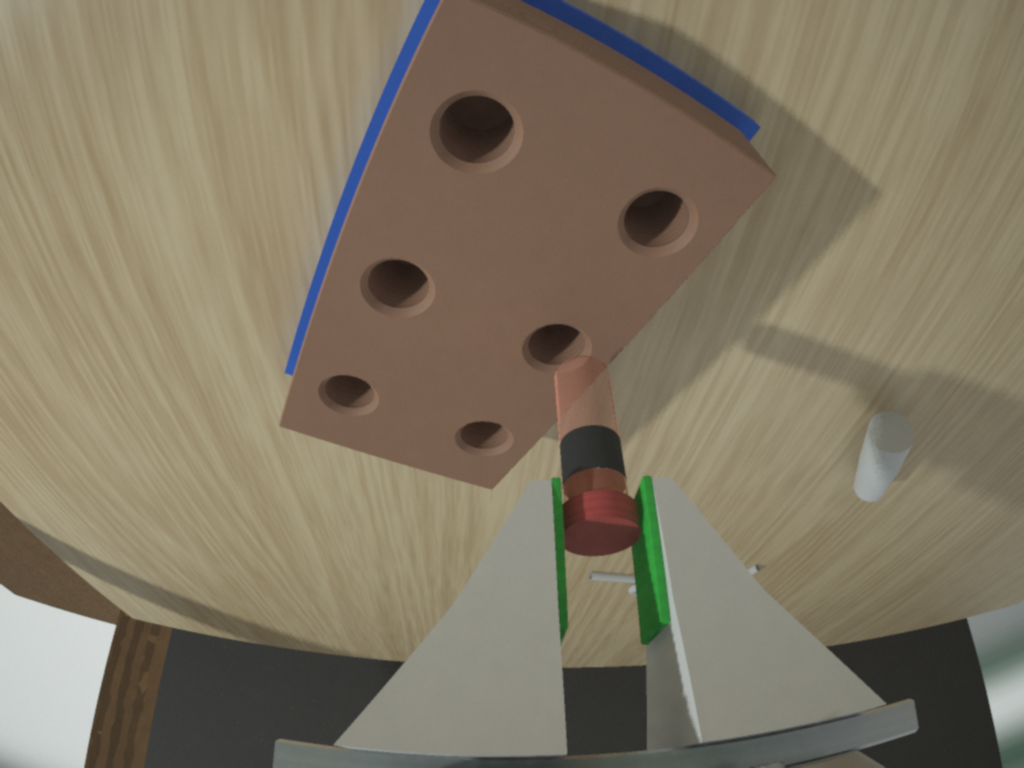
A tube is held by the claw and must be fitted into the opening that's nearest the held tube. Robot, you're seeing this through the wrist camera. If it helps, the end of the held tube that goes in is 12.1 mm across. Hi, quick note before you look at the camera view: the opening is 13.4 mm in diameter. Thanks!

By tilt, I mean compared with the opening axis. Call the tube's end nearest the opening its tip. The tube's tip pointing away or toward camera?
away
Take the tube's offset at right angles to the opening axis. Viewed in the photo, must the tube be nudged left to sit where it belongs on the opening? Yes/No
Yes
